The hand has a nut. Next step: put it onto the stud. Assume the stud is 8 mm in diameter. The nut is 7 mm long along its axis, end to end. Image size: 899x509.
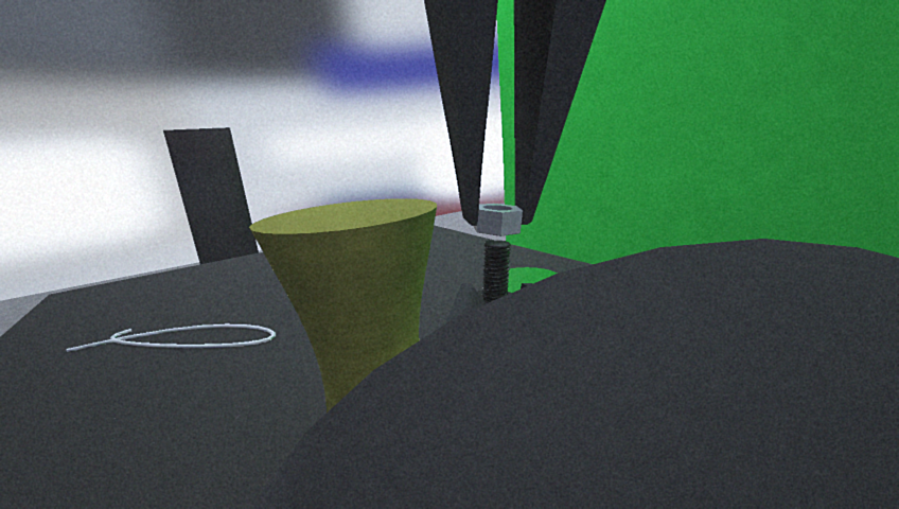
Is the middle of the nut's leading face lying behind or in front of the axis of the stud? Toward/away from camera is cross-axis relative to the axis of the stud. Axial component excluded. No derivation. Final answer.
Behind
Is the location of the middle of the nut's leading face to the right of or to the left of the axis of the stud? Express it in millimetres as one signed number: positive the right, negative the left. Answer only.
-0.7
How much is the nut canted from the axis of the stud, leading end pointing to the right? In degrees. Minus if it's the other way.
-1
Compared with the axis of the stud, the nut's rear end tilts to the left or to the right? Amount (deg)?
1° right
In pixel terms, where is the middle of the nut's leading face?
(495, 230)
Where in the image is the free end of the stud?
(497, 242)
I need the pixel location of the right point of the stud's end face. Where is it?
(510, 243)
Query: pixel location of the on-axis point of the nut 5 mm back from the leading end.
(497, 213)
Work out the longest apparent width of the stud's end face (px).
26
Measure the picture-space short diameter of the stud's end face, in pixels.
6
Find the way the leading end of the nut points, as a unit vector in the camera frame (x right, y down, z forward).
[-0.04, 0.95, 0.30]
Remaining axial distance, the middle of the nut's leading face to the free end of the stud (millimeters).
3.2 mm
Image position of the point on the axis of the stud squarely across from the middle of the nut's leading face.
(498, 232)
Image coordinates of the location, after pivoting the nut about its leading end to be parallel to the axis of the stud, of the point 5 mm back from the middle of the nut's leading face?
(496, 213)
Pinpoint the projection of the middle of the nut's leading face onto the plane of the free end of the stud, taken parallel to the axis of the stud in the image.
(495, 240)
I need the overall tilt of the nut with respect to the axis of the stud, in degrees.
2
